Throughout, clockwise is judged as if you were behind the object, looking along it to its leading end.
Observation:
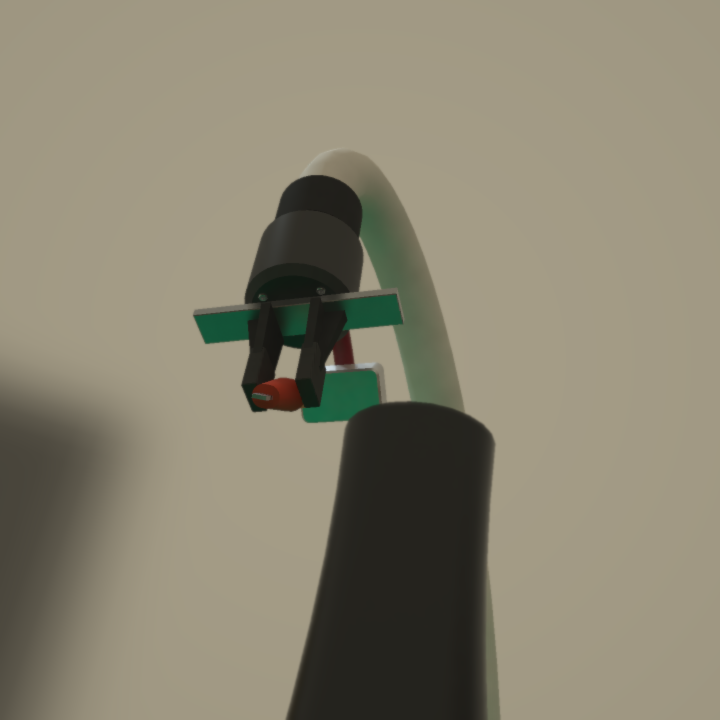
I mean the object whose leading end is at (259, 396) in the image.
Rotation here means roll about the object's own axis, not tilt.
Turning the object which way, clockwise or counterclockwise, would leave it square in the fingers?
Clockwise
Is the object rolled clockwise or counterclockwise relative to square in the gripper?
Counterclockwise
